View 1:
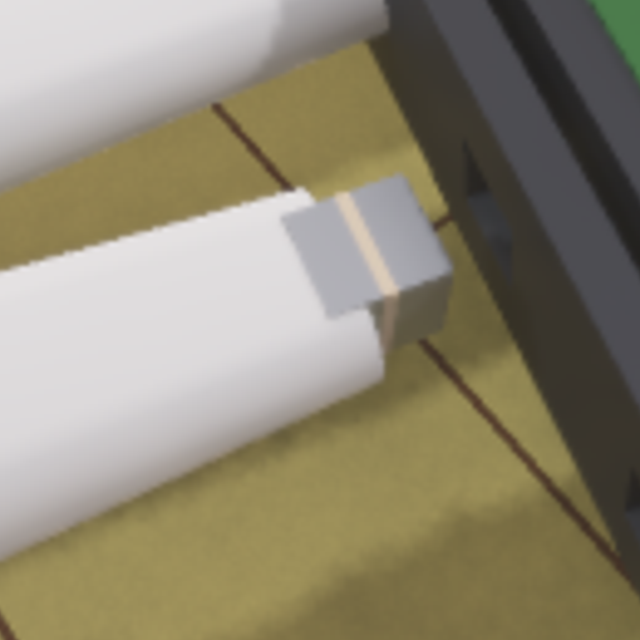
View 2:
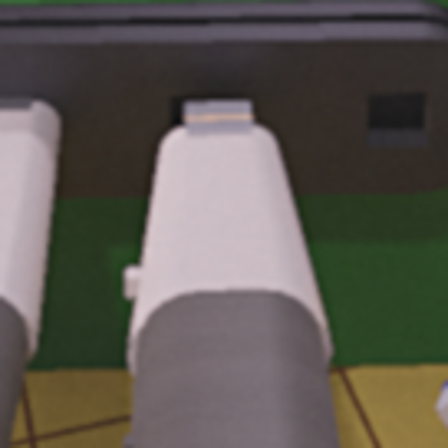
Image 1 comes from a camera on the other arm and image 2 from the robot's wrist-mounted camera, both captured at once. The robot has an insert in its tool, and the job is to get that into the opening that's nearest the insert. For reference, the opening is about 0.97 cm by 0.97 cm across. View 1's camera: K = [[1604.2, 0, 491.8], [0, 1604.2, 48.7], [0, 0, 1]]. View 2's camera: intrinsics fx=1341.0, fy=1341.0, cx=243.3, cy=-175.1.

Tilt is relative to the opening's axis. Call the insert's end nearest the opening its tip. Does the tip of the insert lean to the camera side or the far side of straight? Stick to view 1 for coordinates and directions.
It leans to the far side, by 7.6°.

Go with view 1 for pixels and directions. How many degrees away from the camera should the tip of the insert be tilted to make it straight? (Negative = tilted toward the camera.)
-7.6°

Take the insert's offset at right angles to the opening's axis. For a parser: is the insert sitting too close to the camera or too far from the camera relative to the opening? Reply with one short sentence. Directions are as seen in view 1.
It is too close to the camera.

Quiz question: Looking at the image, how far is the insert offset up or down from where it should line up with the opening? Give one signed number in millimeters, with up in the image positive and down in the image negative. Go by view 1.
-0.9 mm

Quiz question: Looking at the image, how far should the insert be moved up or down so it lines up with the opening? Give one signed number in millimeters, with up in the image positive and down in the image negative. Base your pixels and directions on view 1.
+0.9 mm
